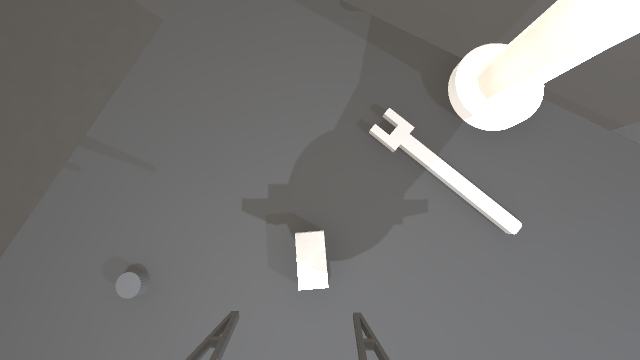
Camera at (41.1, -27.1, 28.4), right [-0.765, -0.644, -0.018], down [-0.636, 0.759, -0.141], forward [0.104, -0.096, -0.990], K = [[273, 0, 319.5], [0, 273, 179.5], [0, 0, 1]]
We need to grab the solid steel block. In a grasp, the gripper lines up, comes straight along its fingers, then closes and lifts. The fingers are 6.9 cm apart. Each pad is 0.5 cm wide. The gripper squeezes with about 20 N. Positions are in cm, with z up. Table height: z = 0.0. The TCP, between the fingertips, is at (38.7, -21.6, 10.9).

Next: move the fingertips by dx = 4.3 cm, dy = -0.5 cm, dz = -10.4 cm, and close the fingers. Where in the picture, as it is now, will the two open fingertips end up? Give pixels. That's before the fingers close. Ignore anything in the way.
(243, 245) and (311, 245)

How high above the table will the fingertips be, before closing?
0.5 cm

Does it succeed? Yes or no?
No
